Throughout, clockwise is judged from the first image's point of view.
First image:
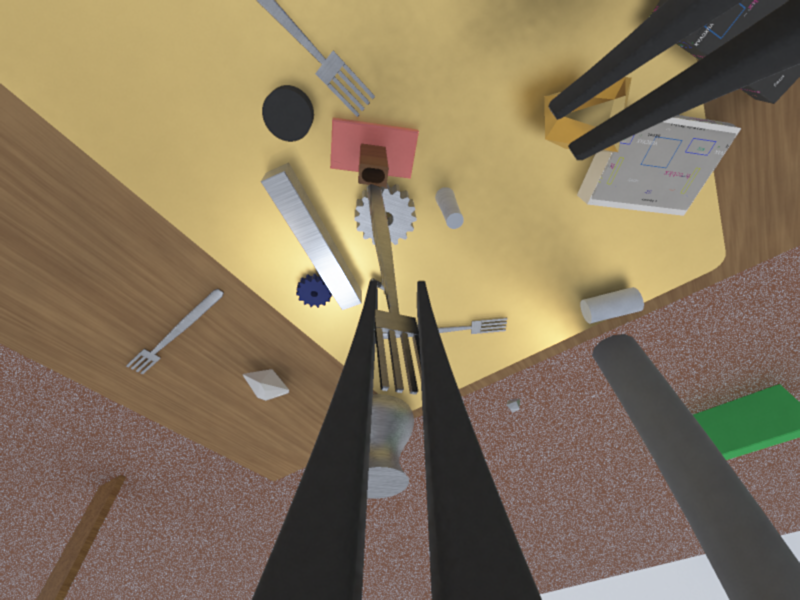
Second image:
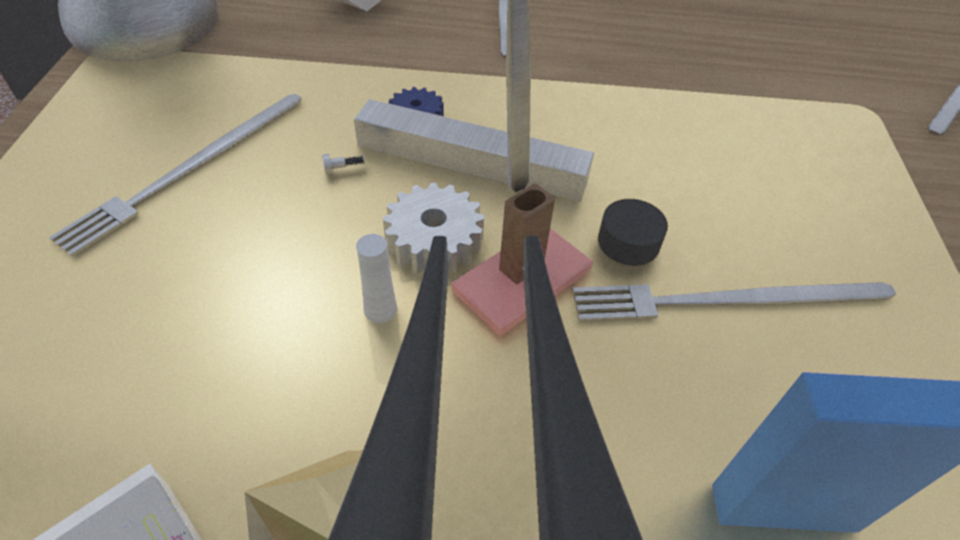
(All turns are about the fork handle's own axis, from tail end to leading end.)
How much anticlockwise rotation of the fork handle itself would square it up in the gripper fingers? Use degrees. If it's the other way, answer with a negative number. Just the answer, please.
+22
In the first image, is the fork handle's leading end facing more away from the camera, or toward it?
away
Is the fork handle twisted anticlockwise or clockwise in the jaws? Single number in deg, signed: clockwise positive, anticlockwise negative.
+22
